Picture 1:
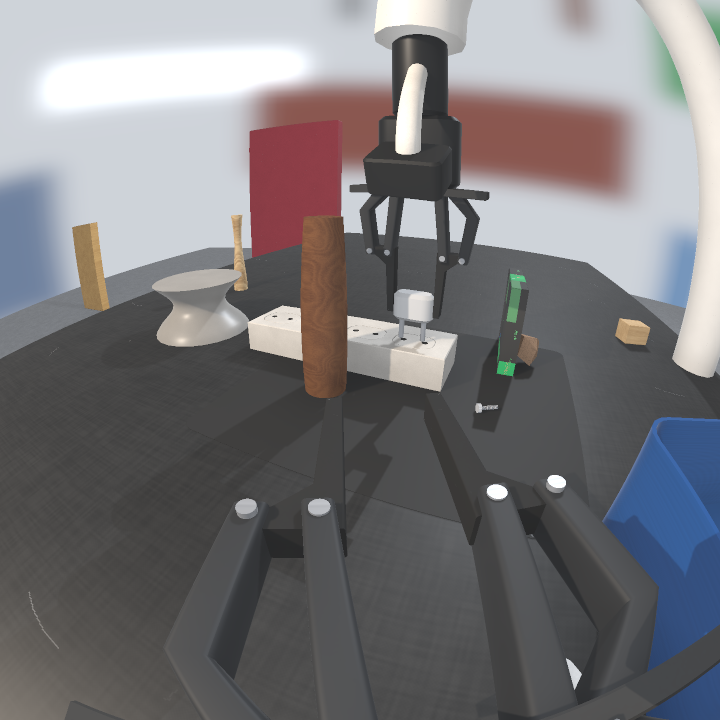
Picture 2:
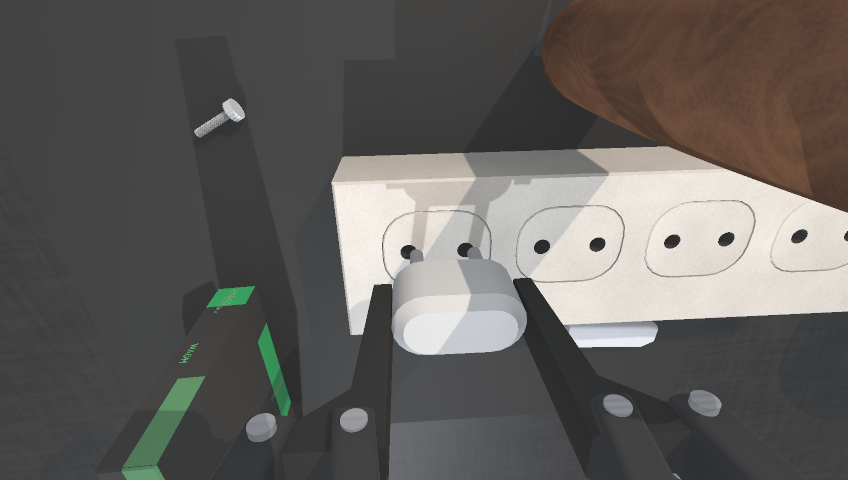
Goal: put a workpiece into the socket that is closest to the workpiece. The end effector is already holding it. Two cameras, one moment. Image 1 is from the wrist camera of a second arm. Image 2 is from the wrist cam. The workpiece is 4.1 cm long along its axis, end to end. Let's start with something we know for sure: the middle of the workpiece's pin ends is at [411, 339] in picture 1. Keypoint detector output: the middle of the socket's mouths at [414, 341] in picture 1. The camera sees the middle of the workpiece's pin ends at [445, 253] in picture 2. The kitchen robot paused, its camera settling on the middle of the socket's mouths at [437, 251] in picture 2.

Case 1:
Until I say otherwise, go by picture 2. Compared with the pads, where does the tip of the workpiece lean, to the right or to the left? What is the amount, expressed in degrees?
0.0°
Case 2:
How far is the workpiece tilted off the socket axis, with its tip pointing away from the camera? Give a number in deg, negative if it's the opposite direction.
1.0
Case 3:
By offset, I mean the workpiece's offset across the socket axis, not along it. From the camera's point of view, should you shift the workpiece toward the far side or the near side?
The near side
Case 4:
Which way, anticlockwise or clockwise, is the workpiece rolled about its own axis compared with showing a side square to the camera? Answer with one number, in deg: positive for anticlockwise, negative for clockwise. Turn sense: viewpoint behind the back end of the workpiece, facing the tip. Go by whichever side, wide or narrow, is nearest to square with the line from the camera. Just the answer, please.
-10.2
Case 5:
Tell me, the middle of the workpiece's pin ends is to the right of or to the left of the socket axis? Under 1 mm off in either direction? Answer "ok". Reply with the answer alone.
Right
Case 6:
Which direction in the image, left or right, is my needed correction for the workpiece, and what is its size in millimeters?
Left, 2.5 mm
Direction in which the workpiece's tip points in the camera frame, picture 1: [-0.01, 0.89, 0.45]
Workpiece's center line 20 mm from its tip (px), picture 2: [451, 285]
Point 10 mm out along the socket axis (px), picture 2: [439, 266]
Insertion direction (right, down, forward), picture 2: [-0.05, -0.46, 0.89]
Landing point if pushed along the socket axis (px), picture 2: [444, 251]
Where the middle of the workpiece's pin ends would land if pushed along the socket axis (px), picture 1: [411, 340]
